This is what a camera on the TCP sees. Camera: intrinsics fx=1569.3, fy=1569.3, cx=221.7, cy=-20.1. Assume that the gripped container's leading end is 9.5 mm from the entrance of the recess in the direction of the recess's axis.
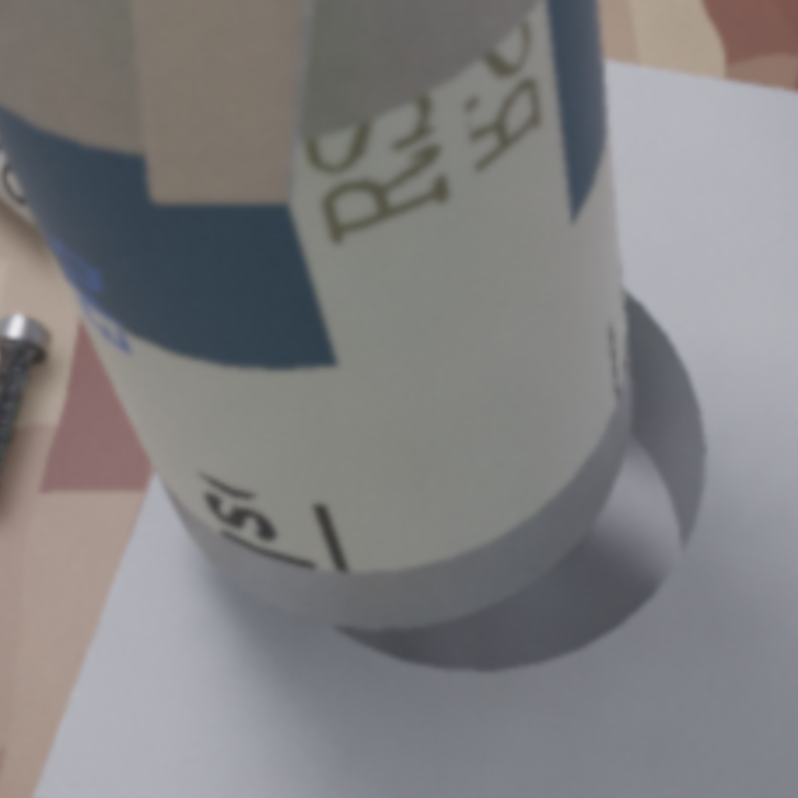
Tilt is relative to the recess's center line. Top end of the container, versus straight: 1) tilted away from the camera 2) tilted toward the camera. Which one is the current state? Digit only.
1
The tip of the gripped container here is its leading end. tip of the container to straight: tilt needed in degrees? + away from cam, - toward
+5.6°
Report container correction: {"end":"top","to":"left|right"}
{"end":"top","to":"right"}
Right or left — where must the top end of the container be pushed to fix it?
It must be pushed to the right.
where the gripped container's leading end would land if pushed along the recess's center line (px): (393, 439)
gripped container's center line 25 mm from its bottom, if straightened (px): (375, 296)
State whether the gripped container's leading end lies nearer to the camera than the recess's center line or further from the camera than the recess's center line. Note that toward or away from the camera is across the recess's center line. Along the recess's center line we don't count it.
nearer
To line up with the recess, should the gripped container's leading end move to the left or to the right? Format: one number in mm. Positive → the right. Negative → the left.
8.4
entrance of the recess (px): (461, 427)
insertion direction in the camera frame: [0.14, 0.66, 0.74]
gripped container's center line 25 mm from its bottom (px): (354, 279)
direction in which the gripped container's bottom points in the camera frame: [0.22, 0.72, 0.66]
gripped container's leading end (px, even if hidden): (389, 404)
